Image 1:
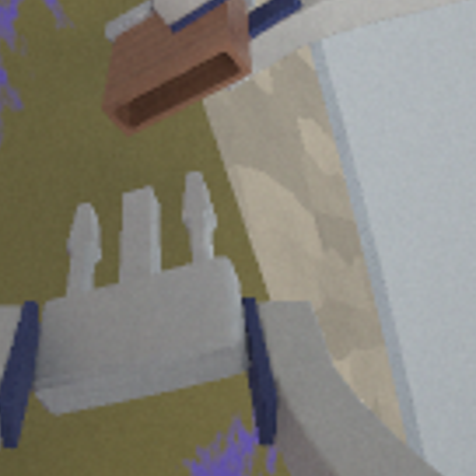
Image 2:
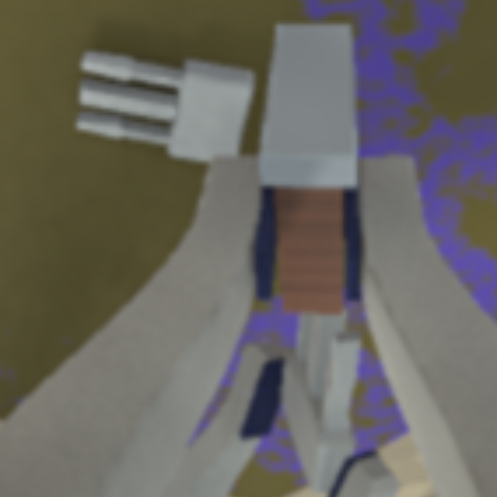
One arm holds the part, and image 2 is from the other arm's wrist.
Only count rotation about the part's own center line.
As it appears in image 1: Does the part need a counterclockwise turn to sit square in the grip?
No
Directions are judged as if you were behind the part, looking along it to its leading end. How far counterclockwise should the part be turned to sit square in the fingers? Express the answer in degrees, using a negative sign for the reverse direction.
-18.1
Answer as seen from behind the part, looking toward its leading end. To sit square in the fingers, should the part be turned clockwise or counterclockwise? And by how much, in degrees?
18.1° clockwise
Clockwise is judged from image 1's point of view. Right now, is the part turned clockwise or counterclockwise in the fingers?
Counterclockwise
